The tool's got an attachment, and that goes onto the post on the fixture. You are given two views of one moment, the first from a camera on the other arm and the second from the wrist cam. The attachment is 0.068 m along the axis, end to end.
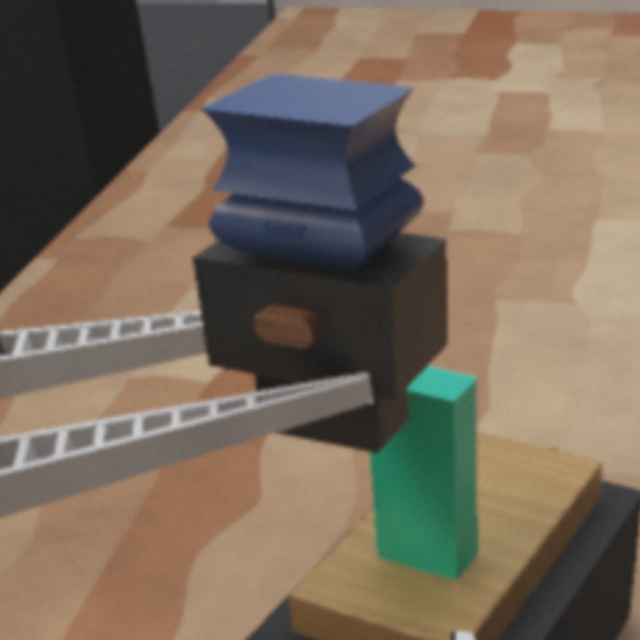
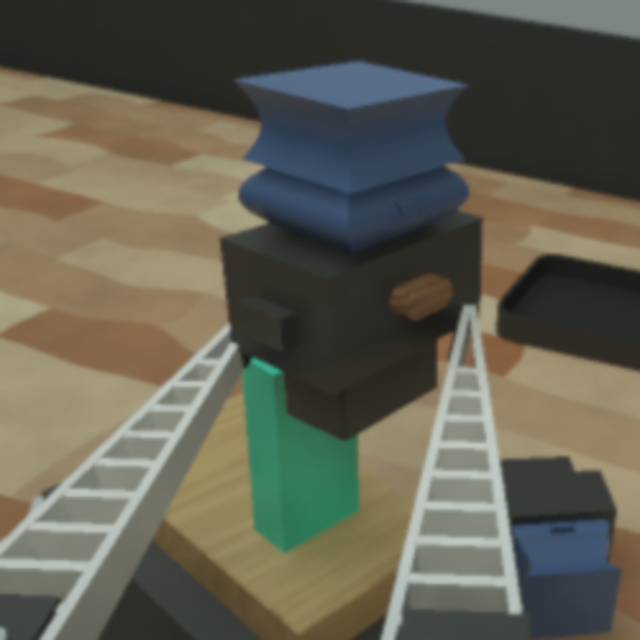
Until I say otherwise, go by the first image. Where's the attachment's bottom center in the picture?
x=335, y=424
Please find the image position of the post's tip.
x=420, y=378
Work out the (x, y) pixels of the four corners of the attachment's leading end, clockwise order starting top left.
x=258, y=430, x=295, y=396, x=410, y=418, x=378, y=454
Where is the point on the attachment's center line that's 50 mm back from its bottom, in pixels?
x=317, y=196
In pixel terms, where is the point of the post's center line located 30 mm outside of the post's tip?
x=416, y=257
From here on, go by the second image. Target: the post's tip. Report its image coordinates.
x=300, y=347
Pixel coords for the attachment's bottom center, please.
x=364, y=399
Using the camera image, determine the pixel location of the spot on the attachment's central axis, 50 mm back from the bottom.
x=357, y=178
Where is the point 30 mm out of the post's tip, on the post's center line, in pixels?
x=295, y=231
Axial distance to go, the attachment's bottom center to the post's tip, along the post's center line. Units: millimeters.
1.8 mm
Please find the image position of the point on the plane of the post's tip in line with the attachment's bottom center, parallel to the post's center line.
x=364, y=406
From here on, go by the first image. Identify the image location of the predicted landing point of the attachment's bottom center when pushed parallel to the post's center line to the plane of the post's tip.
x=336, y=431
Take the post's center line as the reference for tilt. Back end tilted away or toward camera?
away
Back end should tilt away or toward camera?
toward
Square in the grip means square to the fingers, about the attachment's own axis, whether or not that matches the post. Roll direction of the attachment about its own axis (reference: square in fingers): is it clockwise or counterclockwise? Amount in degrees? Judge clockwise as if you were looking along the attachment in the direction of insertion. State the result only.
Clockwise, 32°
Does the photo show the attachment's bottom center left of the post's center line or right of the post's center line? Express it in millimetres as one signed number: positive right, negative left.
-20.6
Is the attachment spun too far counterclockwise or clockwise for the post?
Counterclockwise
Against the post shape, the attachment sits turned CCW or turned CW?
CCW
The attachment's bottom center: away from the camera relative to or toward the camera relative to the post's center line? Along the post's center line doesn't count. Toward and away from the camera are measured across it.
Toward
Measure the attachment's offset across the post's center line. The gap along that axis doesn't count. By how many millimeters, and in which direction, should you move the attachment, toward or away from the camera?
23.0 mm away from the camera
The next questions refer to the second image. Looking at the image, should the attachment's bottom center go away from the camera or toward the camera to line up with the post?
Away
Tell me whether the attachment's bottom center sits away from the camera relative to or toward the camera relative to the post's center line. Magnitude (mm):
Toward, 27.5 mm
